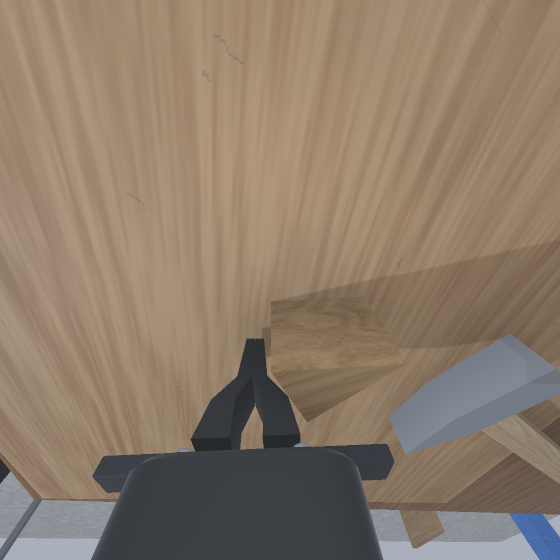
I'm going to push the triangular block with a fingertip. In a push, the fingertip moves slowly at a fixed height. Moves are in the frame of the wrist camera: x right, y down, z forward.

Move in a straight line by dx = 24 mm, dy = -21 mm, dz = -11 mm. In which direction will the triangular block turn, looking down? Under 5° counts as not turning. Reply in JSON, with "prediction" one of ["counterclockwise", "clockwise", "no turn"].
{"prediction": "clockwise"}

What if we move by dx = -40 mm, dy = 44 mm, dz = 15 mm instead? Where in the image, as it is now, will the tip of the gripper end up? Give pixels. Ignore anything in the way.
[191, 418]

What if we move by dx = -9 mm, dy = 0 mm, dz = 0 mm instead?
[239, 353]

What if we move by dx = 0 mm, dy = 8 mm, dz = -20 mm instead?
[251, 386]
